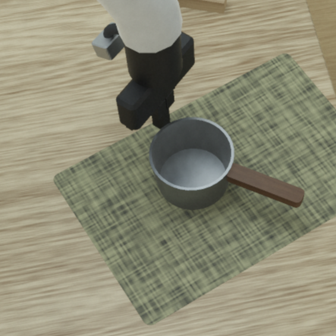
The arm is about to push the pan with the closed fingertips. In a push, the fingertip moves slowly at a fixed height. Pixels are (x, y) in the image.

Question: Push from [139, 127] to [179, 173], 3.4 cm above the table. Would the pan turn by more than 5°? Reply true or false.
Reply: true
